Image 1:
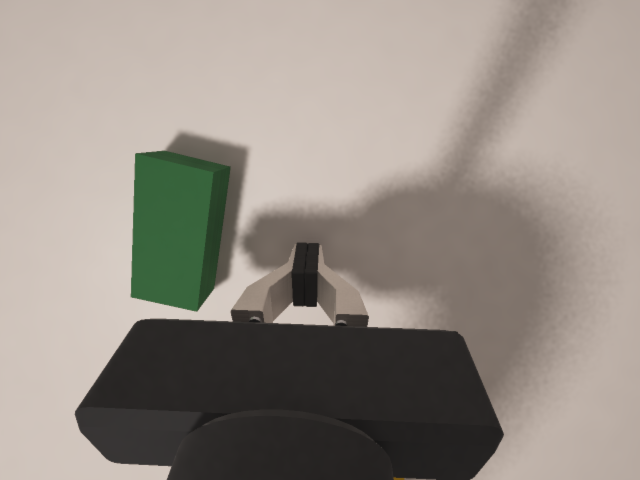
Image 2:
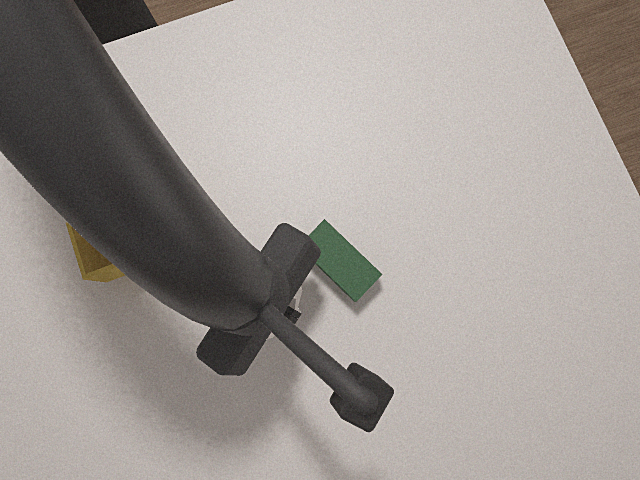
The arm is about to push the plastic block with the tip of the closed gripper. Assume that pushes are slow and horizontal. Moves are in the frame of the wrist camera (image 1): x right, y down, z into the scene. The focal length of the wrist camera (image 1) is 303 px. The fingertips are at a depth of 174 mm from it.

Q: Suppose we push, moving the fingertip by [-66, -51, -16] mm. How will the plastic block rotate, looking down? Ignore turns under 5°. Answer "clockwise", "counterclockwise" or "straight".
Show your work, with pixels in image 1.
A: The push goes from [308, 259] to [180, 164].
In image 1, it goes mostly left.
The center of mass is at [180, 231]. Projected to the push's height, it's at [184, 229].
The push's line passes above the center of mass.
Pushing left, above the center of mass, turns it counterclockwise.
Answer: counterclockwise
